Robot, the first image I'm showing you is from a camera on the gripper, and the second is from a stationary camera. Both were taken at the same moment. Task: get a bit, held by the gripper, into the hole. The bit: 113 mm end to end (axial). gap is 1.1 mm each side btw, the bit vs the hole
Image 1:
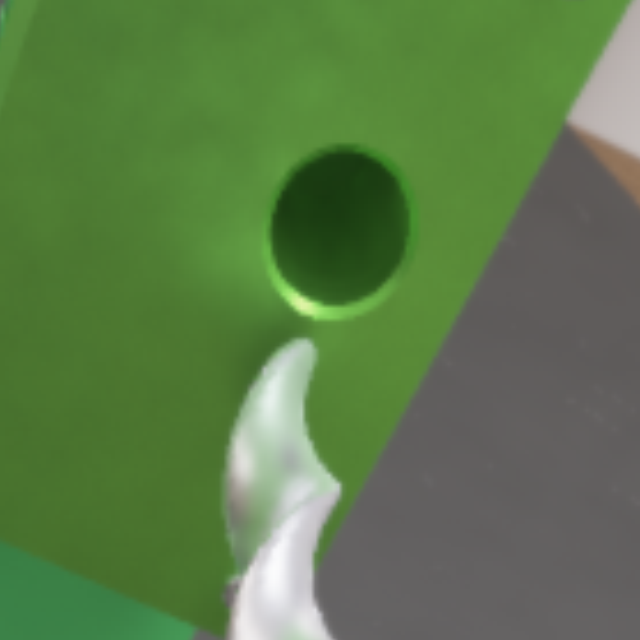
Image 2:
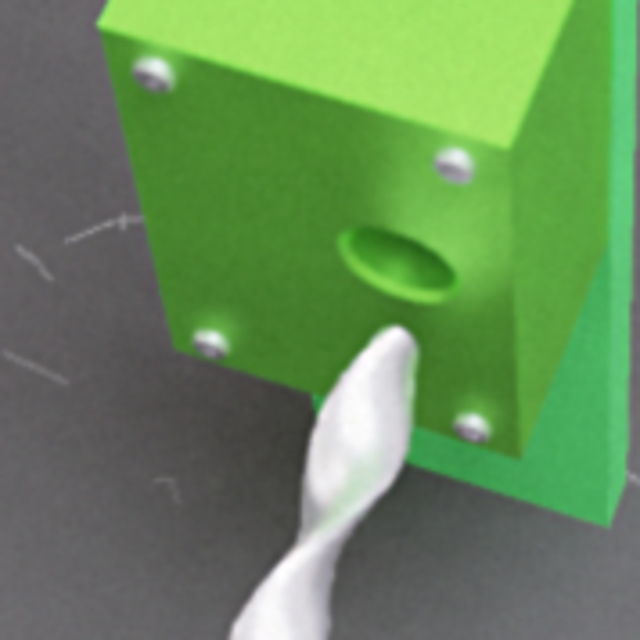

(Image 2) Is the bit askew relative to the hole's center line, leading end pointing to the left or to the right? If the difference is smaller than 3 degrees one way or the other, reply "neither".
neither
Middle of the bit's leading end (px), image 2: (398, 346)
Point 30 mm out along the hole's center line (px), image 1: (373, 382)
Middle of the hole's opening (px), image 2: (399, 264)
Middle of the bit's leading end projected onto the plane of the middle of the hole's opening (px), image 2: (408, 322)

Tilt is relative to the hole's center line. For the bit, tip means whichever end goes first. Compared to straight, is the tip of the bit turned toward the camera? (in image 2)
Yes

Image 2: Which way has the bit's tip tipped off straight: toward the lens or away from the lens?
Toward the lens, by 5°.
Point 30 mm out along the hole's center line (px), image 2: (291, 512)
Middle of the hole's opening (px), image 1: (340, 234)
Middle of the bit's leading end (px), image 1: (278, 388)

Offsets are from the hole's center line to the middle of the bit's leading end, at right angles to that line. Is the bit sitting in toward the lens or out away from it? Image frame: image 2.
out

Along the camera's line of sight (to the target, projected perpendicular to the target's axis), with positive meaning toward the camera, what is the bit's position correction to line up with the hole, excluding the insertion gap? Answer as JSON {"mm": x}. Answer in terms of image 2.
{"mm": 12.1}
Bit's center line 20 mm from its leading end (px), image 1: (282, 512)
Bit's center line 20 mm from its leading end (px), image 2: (331, 514)
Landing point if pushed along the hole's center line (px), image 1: (276, 374)
